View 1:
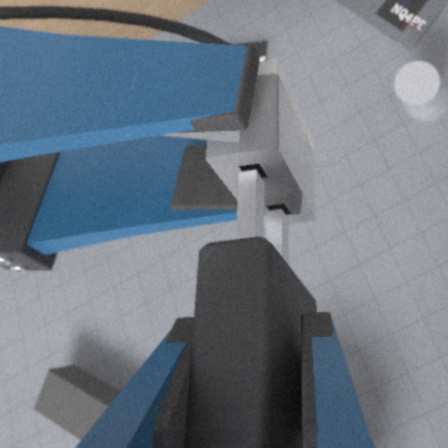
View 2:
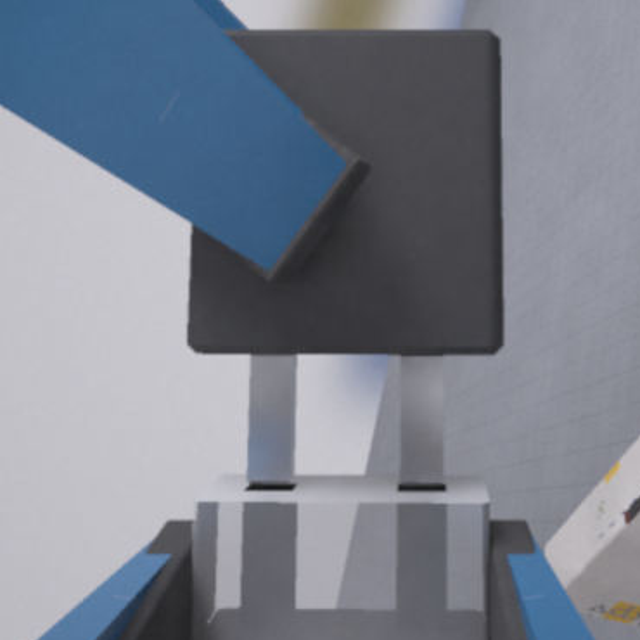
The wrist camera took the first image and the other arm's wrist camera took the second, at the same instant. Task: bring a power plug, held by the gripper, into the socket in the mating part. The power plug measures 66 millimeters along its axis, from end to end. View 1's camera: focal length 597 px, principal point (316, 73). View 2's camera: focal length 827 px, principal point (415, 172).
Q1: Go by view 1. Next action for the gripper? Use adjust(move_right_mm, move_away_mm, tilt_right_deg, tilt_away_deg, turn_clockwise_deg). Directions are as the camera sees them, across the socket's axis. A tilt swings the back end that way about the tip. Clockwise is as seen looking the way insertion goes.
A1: adjust(0.3, -0.1, 0, 0, 0)

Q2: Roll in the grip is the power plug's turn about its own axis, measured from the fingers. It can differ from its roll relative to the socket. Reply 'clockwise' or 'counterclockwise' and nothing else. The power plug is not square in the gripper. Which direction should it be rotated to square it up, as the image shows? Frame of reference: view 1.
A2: clockwise

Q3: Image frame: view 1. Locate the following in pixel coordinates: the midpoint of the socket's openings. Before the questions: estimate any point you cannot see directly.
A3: (266, 192)

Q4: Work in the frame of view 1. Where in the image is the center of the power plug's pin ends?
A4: (265, 195)

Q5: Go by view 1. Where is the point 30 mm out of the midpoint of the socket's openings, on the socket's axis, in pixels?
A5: (265, 323)

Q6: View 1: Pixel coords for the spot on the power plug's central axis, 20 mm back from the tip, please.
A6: (264, 279)

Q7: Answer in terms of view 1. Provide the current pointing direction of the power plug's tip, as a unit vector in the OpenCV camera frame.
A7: [-0.04, -0.80, 0.59]

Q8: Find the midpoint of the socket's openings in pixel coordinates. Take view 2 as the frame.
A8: (346, 487)

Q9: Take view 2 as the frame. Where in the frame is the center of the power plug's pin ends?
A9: (346, 481)

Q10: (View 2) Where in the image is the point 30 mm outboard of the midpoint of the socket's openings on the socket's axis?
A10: (348, 280)

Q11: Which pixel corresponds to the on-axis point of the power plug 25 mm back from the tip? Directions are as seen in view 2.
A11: (348, 307)

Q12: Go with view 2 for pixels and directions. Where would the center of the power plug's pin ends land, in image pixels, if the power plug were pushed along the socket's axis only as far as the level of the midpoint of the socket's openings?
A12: (346, 488)

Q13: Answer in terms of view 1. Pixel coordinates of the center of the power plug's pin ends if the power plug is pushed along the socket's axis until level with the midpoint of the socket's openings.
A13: (265, 192)

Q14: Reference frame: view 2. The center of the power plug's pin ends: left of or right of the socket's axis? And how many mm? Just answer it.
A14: 0.0 mm
